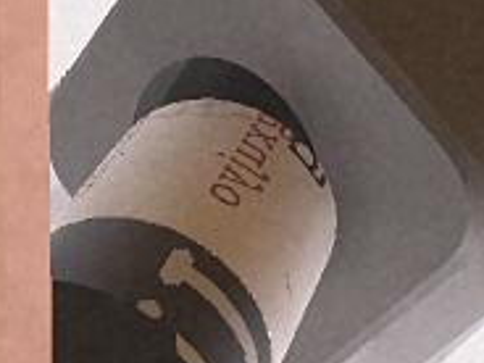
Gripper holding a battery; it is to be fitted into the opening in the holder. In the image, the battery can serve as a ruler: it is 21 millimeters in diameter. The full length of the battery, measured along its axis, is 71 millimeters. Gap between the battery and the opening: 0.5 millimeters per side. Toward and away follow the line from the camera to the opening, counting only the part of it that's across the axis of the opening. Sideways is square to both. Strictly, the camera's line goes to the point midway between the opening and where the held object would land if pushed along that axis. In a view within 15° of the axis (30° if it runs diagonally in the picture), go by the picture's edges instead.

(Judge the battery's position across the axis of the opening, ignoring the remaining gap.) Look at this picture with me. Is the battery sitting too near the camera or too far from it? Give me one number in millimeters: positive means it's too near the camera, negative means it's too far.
+2.8 mm
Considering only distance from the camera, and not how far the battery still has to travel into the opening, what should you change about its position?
Move it farther from the camera
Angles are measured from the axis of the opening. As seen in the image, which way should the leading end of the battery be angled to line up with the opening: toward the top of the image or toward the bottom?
bottom
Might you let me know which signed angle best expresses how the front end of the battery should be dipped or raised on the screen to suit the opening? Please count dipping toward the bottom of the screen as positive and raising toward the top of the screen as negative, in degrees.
+14°
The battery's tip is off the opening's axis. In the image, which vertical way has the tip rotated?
Up
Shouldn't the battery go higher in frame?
Yes
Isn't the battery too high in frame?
No
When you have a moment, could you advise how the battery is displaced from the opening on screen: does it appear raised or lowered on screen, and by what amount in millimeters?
Lowered, 2.7 mm
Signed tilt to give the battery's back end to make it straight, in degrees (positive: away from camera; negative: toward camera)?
+16°
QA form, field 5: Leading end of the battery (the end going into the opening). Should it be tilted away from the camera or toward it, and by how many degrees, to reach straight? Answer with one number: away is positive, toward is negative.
-16°
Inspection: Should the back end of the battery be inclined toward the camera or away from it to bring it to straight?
The back end should be inclined 16° away from the camera.
